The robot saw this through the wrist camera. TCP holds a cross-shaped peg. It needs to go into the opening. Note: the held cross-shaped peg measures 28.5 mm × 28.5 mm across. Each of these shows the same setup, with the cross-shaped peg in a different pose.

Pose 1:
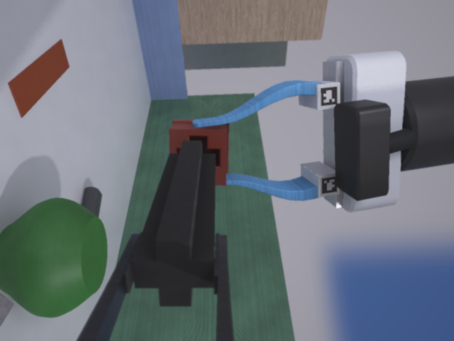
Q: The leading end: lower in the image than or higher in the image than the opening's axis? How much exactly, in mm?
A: higher, 1.4 mm
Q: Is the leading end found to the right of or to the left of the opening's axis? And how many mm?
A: left, 2.1 mm

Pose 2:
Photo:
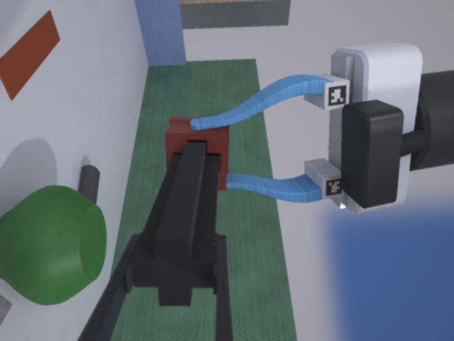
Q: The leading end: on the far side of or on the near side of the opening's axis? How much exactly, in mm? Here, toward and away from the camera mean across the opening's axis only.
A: 0.0 mm
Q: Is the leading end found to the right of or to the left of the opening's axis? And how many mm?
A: 0.0 mm

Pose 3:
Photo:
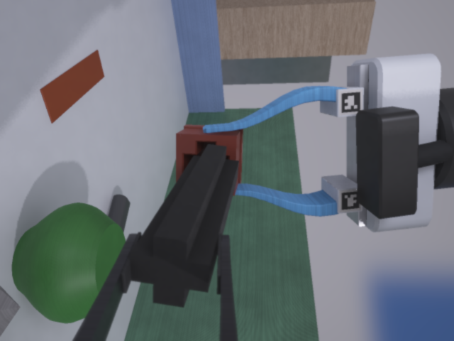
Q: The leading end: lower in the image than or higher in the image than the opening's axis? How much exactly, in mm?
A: lower, 0.6 mm
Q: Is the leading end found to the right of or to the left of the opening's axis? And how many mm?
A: right, 6.8 mm

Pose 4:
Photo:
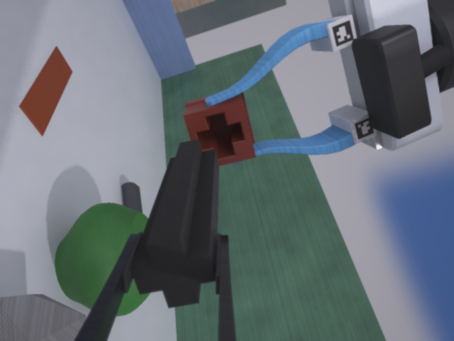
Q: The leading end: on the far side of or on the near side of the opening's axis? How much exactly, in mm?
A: far side, 15.3 mm
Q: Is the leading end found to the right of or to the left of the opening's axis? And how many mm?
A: left, 13.7 mm

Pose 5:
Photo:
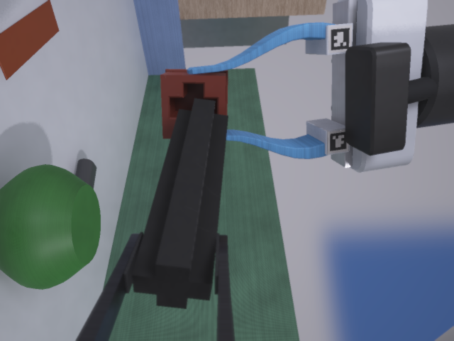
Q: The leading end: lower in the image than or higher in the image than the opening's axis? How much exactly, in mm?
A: lower, 5.8 mm
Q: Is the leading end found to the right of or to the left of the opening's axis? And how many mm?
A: right, 6.2 mm

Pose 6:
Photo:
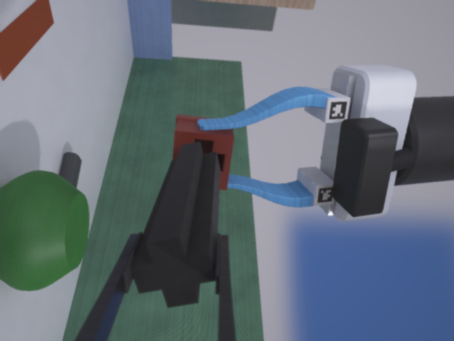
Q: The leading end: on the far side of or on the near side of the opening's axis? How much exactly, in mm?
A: near side, 2.4 mm
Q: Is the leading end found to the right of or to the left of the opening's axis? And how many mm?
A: left, 3.5 mm
